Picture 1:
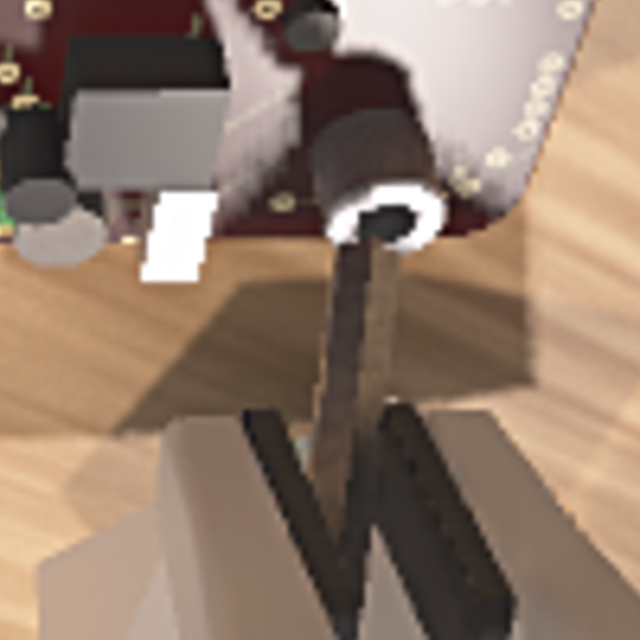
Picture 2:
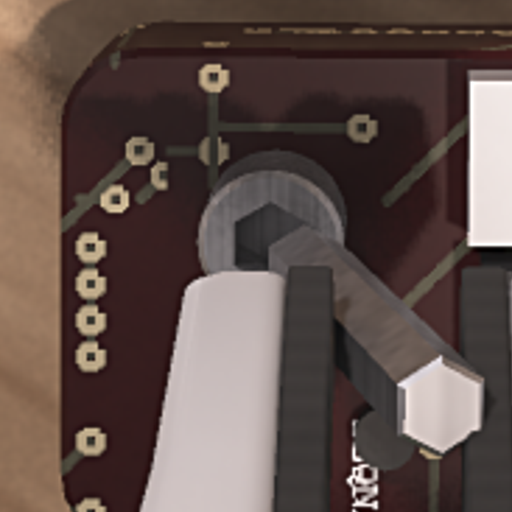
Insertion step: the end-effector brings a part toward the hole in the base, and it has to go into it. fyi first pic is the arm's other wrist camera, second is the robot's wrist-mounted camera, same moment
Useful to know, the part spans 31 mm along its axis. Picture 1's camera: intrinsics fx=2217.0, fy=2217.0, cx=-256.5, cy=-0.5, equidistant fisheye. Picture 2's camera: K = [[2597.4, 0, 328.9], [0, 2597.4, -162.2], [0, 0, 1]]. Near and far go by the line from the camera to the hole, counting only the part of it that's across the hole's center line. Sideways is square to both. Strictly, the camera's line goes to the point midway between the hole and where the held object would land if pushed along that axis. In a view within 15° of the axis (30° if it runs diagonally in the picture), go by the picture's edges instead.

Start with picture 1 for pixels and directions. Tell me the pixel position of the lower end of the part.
(367, 256)

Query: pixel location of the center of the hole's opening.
(386, 224)

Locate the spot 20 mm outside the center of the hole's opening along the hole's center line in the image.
(437, 456)

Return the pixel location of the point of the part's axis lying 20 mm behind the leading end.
(340, 488)

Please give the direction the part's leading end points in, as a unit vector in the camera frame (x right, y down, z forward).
[0.26, -0.68, 0.68]

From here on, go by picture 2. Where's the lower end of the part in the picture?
(303, 264)

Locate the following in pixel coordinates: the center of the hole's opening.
(270, 244)

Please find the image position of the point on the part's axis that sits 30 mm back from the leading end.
(437, 403)

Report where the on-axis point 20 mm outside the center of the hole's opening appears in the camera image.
(252, 326)

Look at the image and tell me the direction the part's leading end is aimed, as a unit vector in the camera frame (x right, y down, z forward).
[-0.23, -0.07, 0.97]

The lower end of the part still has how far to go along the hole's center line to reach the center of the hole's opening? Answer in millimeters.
3.3 mm

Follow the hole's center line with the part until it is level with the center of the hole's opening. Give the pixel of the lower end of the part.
(305, 252)

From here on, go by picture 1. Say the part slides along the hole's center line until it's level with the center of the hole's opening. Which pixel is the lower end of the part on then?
(359, 220)

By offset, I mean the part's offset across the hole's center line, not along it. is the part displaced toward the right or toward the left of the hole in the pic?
toward the left

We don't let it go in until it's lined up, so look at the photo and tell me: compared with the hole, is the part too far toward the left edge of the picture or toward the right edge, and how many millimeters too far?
Toward the left edge, 1.9 mm

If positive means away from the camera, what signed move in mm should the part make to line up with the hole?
+1.2 mm

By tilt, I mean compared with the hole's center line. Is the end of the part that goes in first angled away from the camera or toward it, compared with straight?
away

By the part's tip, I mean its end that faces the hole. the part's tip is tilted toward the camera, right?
no

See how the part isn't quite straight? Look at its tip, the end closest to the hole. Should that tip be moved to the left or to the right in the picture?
Left

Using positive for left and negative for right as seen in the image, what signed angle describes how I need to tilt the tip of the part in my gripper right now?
13.9°

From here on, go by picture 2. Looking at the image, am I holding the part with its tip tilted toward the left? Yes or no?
Yes

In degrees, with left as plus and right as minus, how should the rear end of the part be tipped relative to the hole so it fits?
+14.8°
